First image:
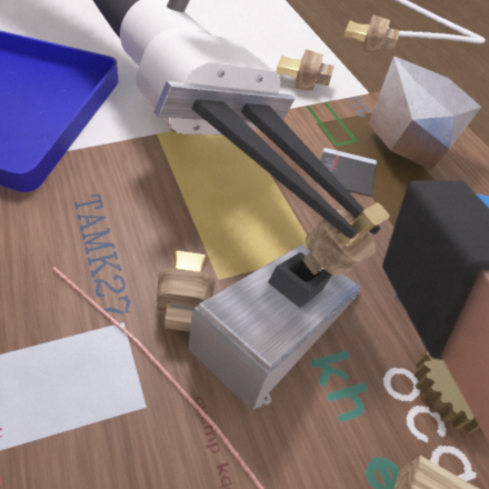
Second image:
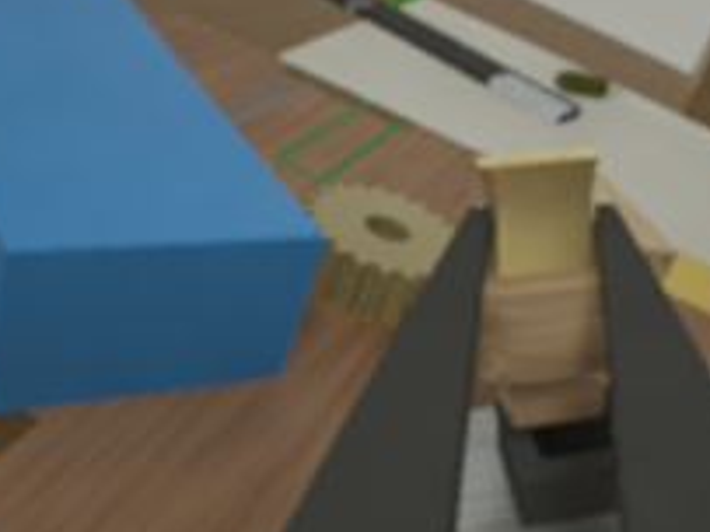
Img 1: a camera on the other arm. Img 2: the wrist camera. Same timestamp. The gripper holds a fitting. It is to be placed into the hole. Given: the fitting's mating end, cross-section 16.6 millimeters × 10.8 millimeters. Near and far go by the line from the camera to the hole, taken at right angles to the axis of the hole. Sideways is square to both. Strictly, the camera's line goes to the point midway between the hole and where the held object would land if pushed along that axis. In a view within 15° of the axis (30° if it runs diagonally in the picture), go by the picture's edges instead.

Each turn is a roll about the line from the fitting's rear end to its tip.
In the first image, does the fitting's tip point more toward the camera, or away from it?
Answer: away

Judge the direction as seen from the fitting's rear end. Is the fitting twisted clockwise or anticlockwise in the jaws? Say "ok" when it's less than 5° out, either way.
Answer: anticlockwise

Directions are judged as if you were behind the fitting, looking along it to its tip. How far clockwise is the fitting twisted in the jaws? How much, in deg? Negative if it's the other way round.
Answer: -13
